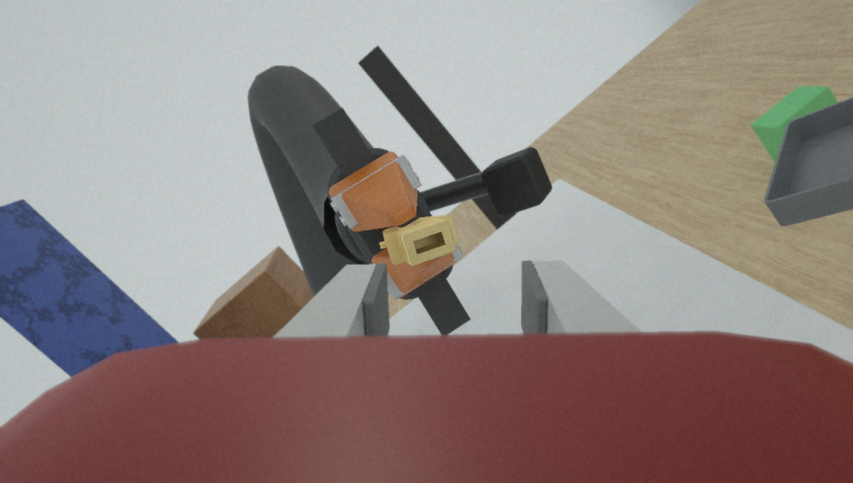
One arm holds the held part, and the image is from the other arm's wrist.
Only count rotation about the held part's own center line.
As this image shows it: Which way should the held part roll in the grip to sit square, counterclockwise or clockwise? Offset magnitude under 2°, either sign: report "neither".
Counterclockwise
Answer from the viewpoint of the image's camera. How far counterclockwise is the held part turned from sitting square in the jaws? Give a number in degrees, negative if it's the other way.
-13
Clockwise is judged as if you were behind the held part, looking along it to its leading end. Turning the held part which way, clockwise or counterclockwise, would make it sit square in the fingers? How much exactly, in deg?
Clockwise, 13°
